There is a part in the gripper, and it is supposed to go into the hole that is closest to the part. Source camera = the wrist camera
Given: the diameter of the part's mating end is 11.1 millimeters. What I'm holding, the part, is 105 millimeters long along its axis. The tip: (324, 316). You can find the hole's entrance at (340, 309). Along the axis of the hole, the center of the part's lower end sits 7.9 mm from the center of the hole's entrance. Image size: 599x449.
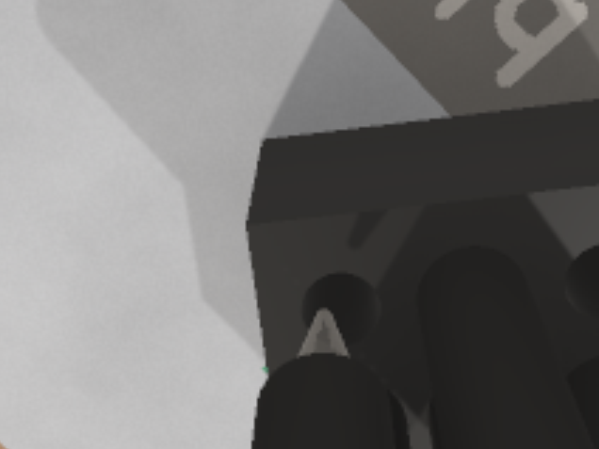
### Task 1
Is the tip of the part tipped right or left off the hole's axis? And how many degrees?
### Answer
0°

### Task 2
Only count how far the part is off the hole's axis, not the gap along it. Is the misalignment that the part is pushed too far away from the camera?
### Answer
No

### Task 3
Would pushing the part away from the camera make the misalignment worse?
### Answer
No

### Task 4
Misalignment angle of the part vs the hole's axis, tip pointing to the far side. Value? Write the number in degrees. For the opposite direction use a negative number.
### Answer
0

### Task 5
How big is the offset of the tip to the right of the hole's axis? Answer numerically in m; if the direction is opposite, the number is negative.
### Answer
-0.002

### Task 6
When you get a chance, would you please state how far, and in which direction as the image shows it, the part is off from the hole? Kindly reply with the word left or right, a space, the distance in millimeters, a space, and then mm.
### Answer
left 2 mm
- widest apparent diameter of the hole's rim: 79 px
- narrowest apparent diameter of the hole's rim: 72 px
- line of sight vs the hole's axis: 22°
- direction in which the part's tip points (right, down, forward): [0.06, -0.39, 0.92]
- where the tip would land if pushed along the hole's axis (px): (324, 295)
